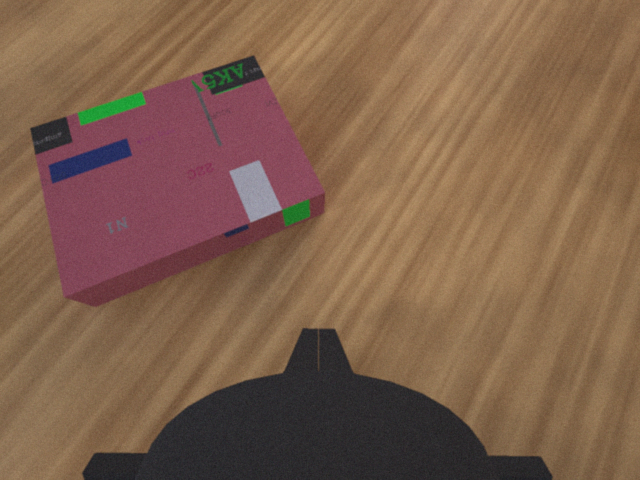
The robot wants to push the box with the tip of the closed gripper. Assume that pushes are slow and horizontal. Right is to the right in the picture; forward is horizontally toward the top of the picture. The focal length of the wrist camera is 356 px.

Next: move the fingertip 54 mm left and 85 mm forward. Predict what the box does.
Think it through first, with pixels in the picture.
The push goes from [318, 333] to [209, 155].
In the picture, it goes mostly up.
The center of mass is at [180, 171].
The push's line passes right of the center of mass.
Pushing up, right of the center of mass, turns it counterclockwise.
Answer: It slides, and turns counterclockwise by about 15° (seen from above).

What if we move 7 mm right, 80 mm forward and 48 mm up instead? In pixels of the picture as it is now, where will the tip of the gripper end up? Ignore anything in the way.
[337, 91]

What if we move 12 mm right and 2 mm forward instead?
[347, 328]
